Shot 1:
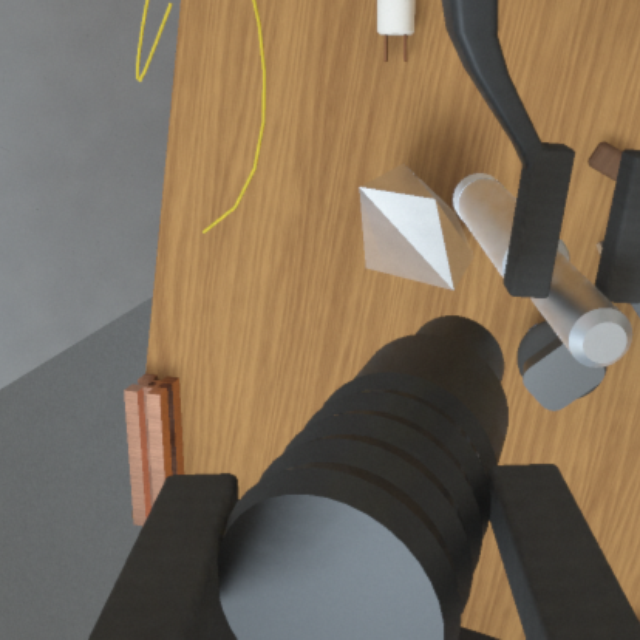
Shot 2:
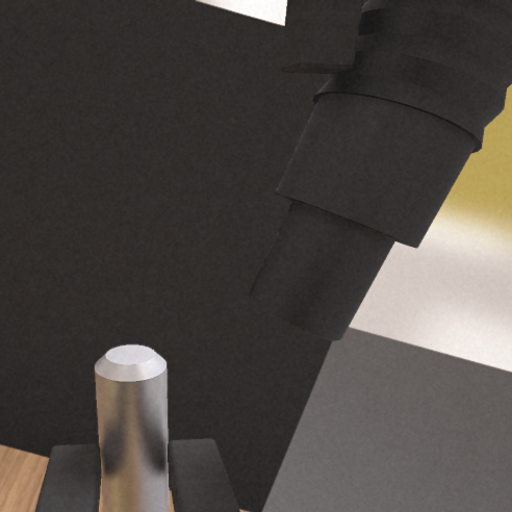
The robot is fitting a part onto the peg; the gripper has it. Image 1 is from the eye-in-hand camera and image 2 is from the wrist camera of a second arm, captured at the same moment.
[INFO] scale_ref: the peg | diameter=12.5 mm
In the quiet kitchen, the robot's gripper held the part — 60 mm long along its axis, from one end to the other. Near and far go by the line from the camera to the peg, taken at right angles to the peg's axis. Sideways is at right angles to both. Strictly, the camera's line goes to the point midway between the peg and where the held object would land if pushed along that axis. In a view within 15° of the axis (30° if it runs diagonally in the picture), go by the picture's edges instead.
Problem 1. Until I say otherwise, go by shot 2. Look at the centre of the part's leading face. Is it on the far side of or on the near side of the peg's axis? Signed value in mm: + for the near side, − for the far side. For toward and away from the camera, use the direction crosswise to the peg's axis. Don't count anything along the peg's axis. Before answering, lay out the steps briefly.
Shot 2: leading end at [293, 316], peg at [130, 354]
Shot 1: leading end at [456, 360], peg at [604, 342]
Let g be the gap along the axis, d the offset away from shot 2's camera, and s the offset to the right in shot 2
s ≈ 27.9 mm
In shot 2 it looks 5.4 mm out along the axis: 0.92 g + 0.39 d - 0.08 s = 5.4
In shot 1 it looks -21.9 mm across the axis (right is positive): -0.85 d - 0.53 s = -21.9
Solving: g = 4.7 mm, d = 8.4 mm
So: -8.4
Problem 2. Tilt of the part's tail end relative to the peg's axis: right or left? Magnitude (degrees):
23° right
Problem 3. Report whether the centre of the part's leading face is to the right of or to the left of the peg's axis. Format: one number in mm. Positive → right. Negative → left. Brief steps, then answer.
Leading end at [293, 316], peg at [130, 354]
Gap along the axis ≈ 4.7 mm
Pushed straight on, it lands at [291, 341]
Its miss has a component of 161.5 px right
Scale that way ≈ 5.78 px/mm
Offset = 161.5 / 5.78 = 27.9 mm
So: +27.9
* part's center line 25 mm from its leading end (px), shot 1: [419, 428]
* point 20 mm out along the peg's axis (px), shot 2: [125, 238]
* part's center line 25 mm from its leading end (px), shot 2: [362, 181]
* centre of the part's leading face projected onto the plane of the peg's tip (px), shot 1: [451, 348]
